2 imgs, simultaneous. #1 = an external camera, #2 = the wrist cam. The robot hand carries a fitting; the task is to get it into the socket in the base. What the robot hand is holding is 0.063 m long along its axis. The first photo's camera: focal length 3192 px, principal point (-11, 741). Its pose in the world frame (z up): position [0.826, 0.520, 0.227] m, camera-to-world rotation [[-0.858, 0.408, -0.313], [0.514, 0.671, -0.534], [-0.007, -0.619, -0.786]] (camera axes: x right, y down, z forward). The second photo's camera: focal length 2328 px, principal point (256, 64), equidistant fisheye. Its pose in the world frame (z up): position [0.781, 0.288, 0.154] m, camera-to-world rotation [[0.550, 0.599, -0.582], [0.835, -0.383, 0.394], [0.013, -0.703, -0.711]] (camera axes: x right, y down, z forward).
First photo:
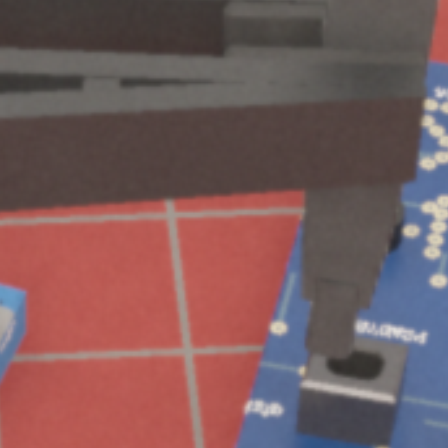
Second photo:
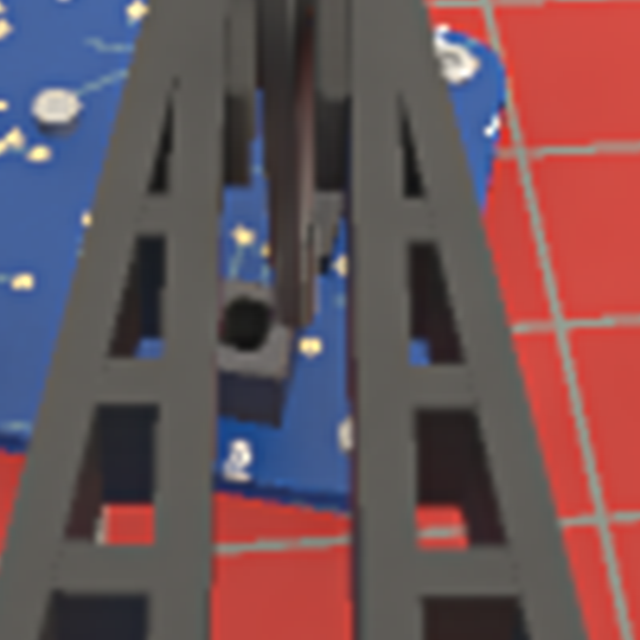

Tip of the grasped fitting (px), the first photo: (328, 345)
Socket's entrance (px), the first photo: (355, 362)
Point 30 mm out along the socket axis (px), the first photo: (383, 118)
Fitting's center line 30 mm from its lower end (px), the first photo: (369, 83)
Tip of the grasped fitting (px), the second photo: (295, 307)
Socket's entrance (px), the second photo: (245, 323)
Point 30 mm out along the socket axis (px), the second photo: (249, 53)
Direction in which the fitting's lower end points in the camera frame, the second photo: [0.03, 0.73, 0.68]
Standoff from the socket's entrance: 5.8 mm
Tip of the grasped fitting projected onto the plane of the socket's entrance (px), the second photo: (293, 354)
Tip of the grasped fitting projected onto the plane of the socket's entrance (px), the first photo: (323, 390)
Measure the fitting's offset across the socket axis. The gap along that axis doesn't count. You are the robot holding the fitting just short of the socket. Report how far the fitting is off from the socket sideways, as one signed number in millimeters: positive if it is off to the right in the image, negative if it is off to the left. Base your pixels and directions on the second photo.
+3.8 mm
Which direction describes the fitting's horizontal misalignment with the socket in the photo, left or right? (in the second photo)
Right
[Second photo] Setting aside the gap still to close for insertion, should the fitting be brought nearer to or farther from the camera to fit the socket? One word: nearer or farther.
farther
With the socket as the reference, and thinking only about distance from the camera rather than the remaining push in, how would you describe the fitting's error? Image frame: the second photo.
Closer to the camera than the target
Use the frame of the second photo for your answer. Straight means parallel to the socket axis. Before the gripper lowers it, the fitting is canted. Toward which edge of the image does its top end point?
Left
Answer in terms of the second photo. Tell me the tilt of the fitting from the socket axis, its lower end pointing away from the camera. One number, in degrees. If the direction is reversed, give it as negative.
-2.4
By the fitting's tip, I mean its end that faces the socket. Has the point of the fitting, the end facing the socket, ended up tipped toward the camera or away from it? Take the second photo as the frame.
Toward the camera
